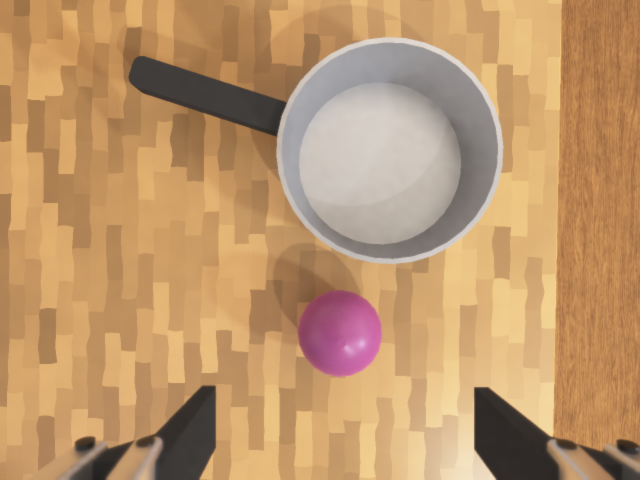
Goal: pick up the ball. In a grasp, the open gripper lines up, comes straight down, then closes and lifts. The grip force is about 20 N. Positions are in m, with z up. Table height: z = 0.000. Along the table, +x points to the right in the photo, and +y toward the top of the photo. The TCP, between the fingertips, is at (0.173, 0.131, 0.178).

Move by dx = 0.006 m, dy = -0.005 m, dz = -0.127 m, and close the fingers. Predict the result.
It slips out of the fingers as they lift.

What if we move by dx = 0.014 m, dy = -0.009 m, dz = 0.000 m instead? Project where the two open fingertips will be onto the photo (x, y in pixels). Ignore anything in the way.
(253, 442) and (511, 444)

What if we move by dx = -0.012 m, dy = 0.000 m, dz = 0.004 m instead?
(180, 421) and (444, 423)
